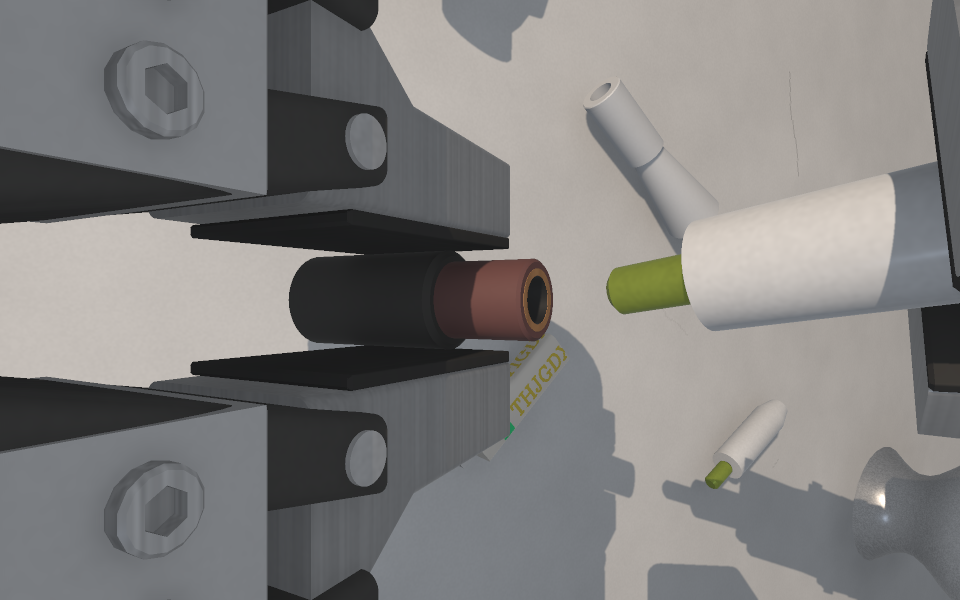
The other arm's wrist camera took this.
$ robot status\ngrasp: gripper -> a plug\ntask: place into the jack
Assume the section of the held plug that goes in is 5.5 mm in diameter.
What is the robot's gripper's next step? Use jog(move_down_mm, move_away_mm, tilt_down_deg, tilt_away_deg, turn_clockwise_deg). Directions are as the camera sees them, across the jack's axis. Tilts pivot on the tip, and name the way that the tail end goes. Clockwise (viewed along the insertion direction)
jog(0.9, -1.0, 9, 12, 0)
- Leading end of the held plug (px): (615, 291)
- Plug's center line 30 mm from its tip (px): (930, 235)
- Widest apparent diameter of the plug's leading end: 33 px
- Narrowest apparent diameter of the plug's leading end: 17 px
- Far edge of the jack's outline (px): (547, 299)
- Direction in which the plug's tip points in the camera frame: [-0.72, 0.15, 0.68]
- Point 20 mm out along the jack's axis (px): (708, 299)
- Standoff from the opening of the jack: 9.5 mm
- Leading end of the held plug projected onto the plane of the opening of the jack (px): (540, 292)
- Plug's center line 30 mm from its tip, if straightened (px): (935, 289)
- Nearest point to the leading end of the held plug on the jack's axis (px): (612, 299)
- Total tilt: 15°
